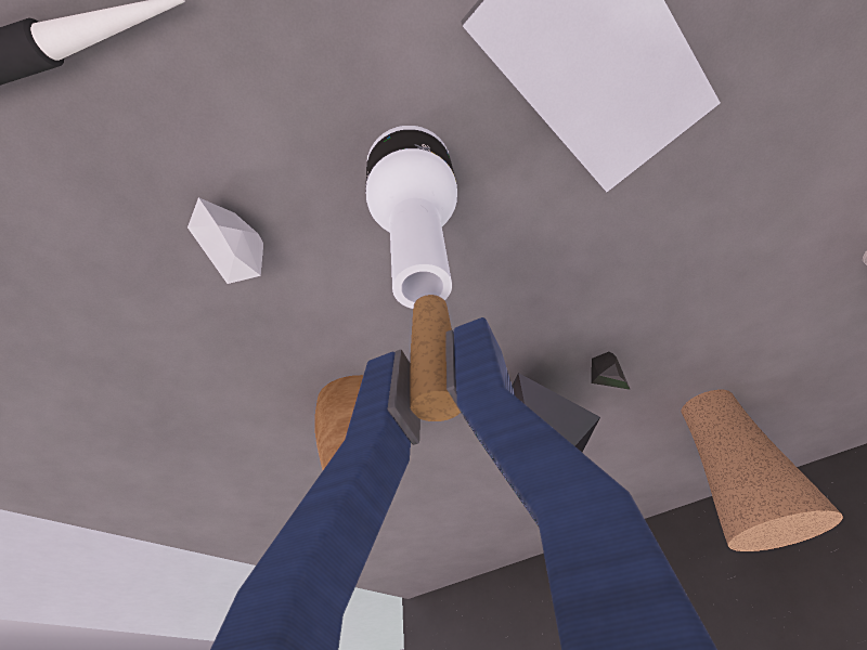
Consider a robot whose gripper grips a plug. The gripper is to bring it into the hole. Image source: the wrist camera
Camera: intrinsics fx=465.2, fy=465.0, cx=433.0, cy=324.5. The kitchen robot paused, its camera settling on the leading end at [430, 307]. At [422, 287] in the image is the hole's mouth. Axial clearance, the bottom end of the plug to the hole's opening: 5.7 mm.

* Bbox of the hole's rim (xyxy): [401, 271, 443, 303]
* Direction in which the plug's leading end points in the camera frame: [-0.06, -0.72, 0.69]
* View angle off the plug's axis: 44°
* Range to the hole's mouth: 15.0 cm
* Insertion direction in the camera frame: [-0.09, -0.71, 0.69]
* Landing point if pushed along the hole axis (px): [428, 295]
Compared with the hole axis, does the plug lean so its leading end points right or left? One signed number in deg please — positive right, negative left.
2
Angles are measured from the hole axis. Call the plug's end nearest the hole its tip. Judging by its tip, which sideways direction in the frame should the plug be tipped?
Left
